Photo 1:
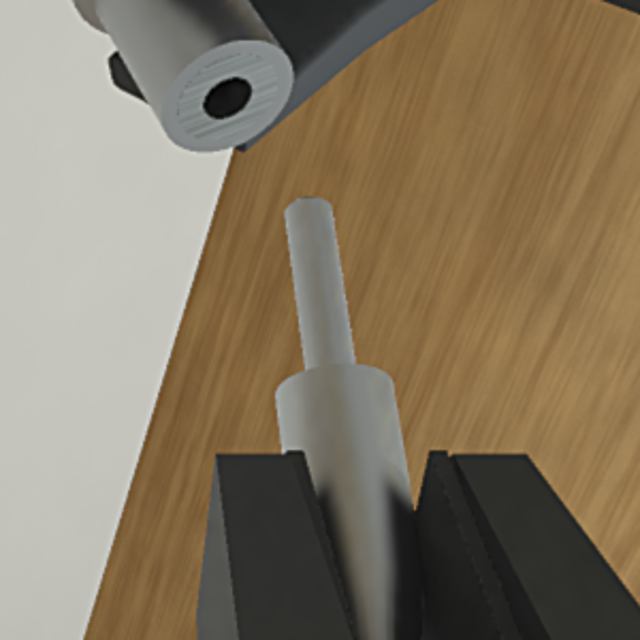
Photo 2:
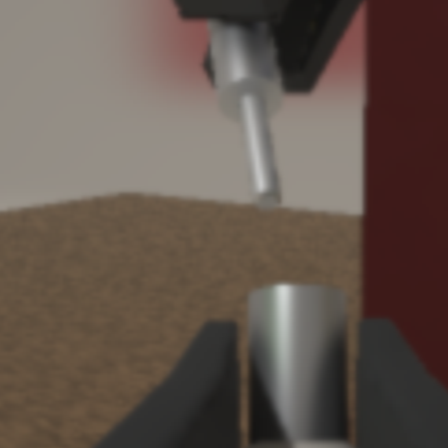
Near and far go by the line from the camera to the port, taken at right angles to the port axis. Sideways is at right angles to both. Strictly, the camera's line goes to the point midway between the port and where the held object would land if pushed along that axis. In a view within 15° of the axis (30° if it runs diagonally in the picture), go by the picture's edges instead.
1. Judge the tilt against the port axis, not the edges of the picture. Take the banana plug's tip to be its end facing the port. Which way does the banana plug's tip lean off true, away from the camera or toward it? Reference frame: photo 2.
Toward
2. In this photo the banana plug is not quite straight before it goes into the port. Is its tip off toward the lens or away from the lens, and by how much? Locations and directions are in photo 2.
Toward the lens, 19°
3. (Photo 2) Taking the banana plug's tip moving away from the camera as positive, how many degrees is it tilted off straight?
-19°
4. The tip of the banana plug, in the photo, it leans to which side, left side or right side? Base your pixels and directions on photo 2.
right
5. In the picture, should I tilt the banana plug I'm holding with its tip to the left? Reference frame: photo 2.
Yes
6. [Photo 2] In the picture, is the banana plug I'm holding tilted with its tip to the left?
No
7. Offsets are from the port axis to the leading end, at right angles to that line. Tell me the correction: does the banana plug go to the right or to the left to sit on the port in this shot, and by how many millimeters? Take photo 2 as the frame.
To the right, 3.8 millimeters
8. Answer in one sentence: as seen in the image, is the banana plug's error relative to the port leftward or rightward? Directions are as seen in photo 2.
Its error is leftward.
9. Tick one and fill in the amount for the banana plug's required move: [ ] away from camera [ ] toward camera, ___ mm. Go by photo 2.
Away from camera, 2.0 mm
